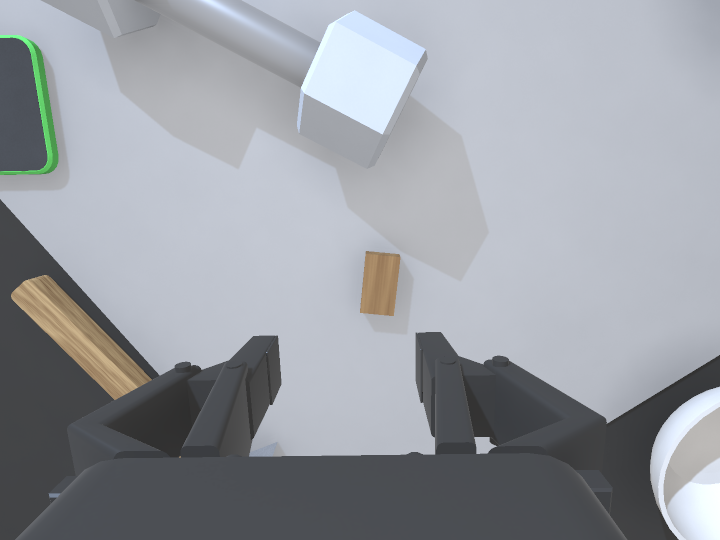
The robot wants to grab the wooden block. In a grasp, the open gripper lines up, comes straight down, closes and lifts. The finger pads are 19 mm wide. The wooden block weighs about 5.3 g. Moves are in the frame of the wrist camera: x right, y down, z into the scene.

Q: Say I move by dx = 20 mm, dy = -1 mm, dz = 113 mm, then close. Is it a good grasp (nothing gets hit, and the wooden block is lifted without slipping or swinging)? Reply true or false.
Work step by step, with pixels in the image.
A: Open fingertips: (344, 320) and (423, 318)
Their height above the table: 8 mm
Way in: clear.
The fingers overlap it by 3 mm from their tips.
Width at the pads: 20 mm
Once gripped, the pads press on it head-on.
Weight: about 5.3 g
Center of mass: (379, 283), 17 mm horizontally from the middle of where it's gripped
The pads can hold that.
Answer: true
